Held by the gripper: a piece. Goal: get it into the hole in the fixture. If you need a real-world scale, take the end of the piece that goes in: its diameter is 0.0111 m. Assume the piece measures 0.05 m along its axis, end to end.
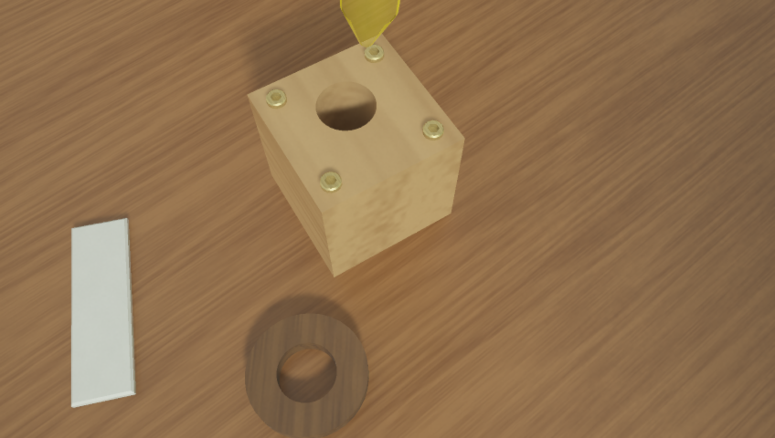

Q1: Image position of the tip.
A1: (366, 41)
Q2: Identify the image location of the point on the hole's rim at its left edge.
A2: (315, 107)
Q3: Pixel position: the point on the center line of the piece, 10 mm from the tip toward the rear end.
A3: (369, 4)
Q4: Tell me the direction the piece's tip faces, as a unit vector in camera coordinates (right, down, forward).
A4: [-0.09, 0.46, 0.89]
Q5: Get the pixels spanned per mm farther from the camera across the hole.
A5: 3.3
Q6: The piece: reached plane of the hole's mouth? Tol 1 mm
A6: No
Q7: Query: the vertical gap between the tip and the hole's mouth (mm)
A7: 29.5 mm
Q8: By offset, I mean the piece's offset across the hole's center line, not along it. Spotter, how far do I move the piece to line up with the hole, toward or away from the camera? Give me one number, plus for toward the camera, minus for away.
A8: -6.9 mm
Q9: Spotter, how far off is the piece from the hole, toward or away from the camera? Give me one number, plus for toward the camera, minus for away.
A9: +6.9 mm
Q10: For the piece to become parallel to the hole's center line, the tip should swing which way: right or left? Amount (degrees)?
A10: Right, 5 degrees
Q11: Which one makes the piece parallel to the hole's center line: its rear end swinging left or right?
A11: Left
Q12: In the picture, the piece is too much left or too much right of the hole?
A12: Too much right
